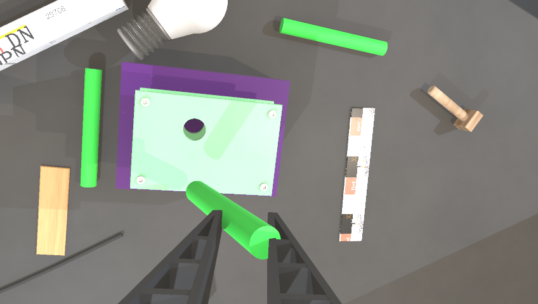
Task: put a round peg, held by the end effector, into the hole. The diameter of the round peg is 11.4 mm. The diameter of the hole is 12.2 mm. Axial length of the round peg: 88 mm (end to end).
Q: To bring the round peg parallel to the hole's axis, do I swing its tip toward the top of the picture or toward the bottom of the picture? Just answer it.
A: Up
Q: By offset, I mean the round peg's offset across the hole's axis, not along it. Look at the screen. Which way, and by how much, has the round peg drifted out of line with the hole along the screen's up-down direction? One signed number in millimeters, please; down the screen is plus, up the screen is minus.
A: +30.3 mm
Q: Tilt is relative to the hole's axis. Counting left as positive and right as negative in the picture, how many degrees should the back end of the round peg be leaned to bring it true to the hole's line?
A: 14°
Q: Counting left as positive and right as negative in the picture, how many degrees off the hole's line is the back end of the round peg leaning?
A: -14°
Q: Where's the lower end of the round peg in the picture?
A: [196, 191]
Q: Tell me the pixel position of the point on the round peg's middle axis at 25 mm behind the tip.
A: [210, 201]
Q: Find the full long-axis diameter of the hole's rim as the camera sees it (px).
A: 23
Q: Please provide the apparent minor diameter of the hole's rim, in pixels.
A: 22
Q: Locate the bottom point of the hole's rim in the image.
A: [194, 140]
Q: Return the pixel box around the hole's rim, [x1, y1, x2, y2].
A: [183, 118, 205, 140]
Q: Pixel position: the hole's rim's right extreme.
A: [205, 129]
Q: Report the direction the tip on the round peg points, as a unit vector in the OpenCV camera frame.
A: [-0.42, -0.11, 0.90]
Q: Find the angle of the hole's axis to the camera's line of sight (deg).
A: 9
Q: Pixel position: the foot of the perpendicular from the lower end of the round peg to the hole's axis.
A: [195, 134]
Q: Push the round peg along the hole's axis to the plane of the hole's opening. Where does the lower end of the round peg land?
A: [195, 183]
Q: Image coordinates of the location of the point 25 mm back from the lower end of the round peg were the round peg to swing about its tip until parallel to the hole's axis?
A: [197, 207]
